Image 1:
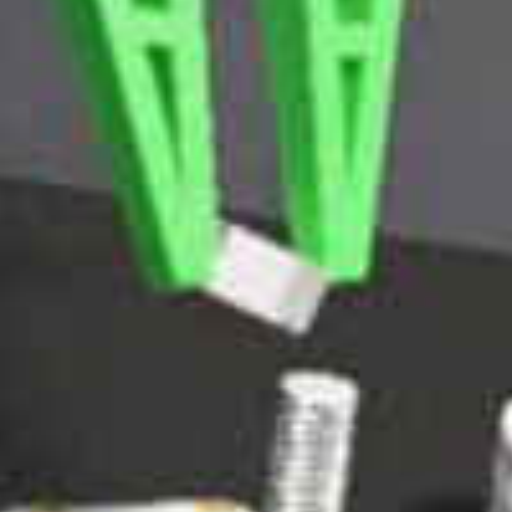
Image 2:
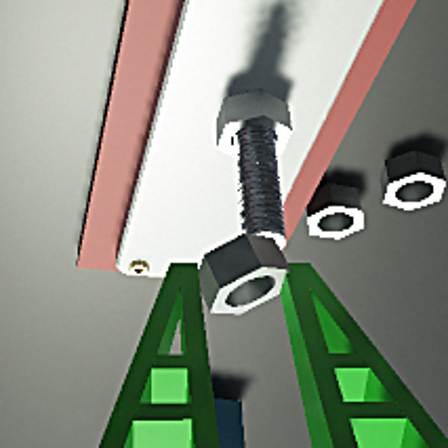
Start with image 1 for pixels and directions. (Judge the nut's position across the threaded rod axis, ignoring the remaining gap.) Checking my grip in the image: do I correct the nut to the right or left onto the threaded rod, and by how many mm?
Right, 9.5 mm

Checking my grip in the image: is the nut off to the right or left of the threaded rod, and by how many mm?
Left, 9.5 mm

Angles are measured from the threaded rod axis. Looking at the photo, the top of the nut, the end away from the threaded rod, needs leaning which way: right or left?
left

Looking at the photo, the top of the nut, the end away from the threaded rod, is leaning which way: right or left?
right

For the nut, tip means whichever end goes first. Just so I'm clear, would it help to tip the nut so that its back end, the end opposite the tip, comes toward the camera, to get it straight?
Yes

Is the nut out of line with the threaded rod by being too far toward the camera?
No

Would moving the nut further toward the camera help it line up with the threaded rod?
Yes

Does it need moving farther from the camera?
No.
